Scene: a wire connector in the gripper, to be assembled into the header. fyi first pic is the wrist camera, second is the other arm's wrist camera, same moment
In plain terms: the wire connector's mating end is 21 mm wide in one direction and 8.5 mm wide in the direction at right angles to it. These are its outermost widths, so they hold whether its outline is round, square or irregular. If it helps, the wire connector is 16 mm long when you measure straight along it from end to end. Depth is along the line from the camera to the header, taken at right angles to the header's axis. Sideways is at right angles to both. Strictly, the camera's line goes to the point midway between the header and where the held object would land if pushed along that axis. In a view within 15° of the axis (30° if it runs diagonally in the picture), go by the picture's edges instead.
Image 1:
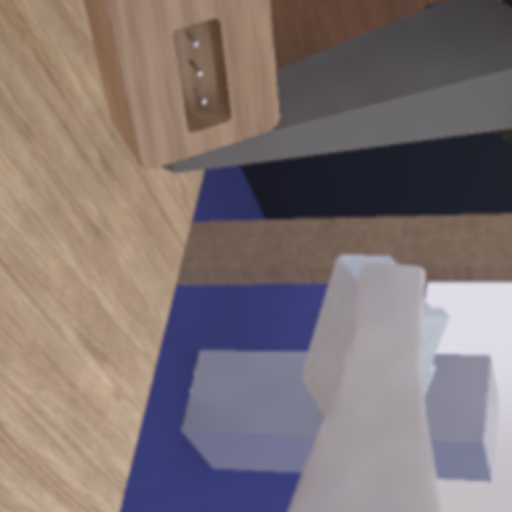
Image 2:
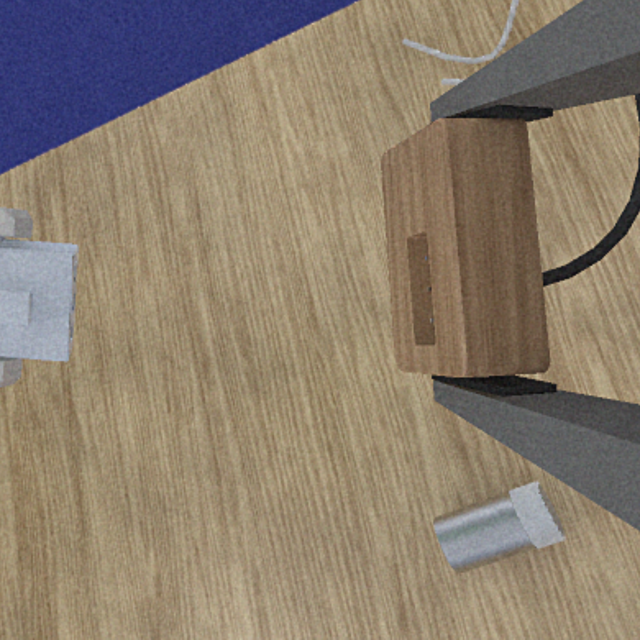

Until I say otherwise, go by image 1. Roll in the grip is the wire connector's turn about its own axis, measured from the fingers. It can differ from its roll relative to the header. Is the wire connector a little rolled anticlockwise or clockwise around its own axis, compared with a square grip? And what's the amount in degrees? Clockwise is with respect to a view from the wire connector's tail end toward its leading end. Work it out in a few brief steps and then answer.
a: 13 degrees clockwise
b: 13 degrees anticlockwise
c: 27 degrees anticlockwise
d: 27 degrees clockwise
Across its leading end, its midline runs from [317, 318] to [370, 317]
Square in the fingers, that would run from [316, 324] to [371, 312]
So it's rolled about 13° clockwise
=> a
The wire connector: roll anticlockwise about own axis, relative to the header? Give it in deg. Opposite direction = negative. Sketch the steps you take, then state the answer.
Across its leading end, its midline runs from [317, 318] to [370, 317]
Matched to the header, that would run from [316, 327] to [372, 309]
So it's rolled about 21° clockwise
=> -21
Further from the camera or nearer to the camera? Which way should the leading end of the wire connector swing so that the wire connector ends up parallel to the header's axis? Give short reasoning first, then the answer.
Leading end at [344, 318]
10 mm back along its center line: [373, 361]
If it were straight, that would be at [379, 365]
The difference has a component of 5.7 px nearer to the camera
At about 4.32 px/mm, that's 5.7 / 4.32 = 1.3 mm
Its tail end leans asin(1.3 / 10) = 7° that way, so its leading end points further from the camera
=> Nearer
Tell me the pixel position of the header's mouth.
[203, 77]
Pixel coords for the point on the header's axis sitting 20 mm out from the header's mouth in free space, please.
[248, 134]
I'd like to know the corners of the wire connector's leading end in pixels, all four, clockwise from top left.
[336, 253], [392, 254], [351, 375], [299, 378]
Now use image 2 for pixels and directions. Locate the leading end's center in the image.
[73, 302]
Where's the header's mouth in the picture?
[420, 289]
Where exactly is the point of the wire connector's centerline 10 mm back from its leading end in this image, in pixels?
[20, 298]
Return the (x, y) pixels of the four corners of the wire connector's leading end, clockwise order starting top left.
[78, 243], [73, 346], [68, 363], [74, 254]
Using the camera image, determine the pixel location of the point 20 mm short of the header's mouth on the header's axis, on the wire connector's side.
[320, 293]
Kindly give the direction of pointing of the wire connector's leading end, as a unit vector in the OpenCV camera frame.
[1.00, 0.08, 0.05]
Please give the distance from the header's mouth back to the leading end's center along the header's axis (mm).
66.5 mm
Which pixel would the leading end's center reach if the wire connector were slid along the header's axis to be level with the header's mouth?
[407, 291]
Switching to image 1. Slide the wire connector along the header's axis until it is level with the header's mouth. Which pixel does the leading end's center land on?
[173, 86]
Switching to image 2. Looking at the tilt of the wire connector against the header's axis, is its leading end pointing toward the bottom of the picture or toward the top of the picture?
Down
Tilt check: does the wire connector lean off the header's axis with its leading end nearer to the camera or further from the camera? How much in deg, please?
Nearer, 5 degrees
